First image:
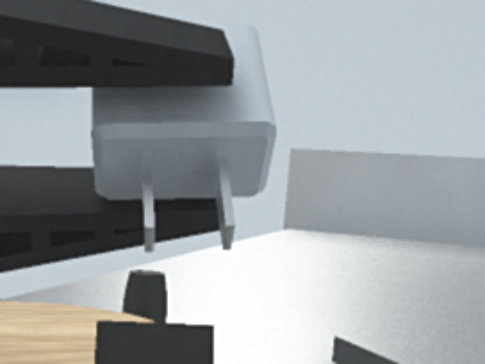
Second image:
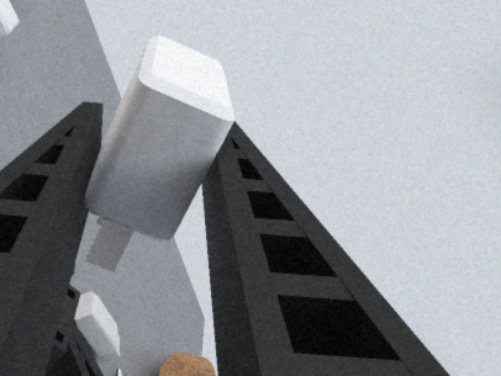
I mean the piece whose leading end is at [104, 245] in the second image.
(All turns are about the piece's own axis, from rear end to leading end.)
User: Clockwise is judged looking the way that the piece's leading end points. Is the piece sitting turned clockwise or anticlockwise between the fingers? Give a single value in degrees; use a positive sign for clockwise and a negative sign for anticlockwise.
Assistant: 1

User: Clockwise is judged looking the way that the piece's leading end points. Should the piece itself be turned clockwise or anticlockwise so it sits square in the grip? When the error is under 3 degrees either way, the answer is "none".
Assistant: none

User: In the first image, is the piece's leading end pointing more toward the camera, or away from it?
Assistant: Toward

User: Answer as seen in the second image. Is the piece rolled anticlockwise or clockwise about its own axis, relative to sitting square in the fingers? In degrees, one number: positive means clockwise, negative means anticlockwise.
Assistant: 1
